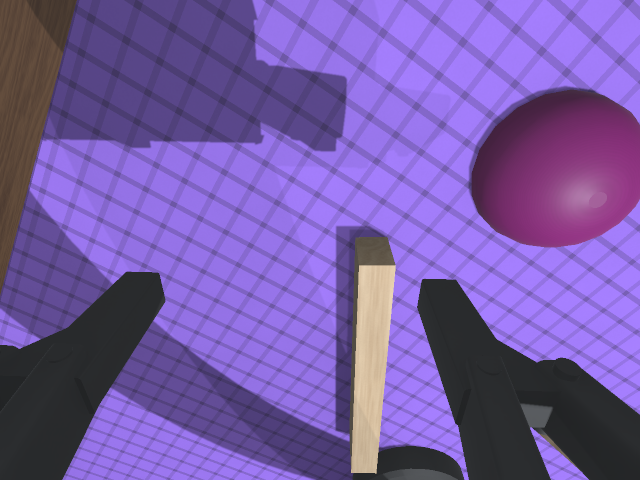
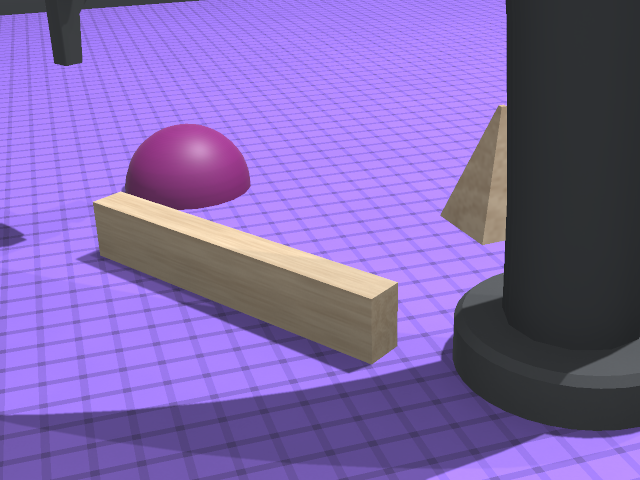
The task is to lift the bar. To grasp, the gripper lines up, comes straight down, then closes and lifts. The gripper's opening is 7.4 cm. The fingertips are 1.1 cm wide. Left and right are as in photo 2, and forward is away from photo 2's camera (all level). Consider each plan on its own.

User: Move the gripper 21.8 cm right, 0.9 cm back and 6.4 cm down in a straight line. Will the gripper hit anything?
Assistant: Yes.

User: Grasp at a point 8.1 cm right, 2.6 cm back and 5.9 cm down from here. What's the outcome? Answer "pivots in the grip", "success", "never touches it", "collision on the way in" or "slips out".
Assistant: never touches it

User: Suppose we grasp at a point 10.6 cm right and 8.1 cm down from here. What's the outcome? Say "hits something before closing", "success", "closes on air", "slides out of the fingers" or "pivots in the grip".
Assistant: hits something before closing

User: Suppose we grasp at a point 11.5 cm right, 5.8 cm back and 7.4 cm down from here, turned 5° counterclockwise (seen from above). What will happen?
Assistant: It's held firmly, and lifts cleanly.

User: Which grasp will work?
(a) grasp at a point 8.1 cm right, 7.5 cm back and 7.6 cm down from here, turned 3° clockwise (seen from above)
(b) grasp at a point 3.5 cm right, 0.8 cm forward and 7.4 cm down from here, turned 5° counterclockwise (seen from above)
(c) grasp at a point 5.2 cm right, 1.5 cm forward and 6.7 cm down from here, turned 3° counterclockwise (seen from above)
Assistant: (c)
